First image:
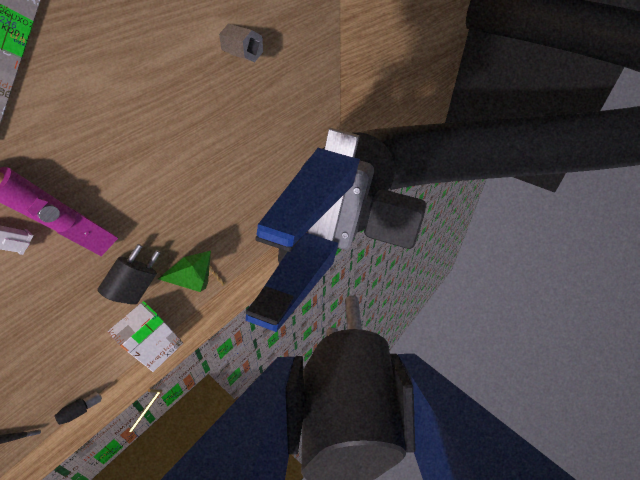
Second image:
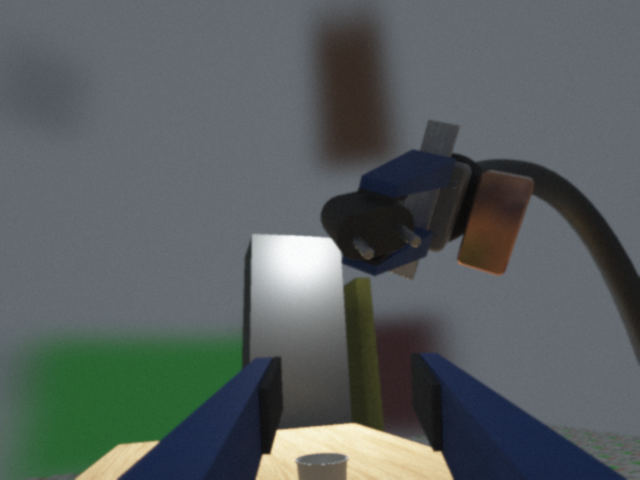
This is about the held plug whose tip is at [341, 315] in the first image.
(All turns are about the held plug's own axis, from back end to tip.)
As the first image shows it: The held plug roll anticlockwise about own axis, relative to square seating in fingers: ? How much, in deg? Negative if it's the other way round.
-21

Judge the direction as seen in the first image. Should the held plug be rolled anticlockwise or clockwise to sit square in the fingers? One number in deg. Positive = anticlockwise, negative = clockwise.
21

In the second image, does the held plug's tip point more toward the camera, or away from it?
toward
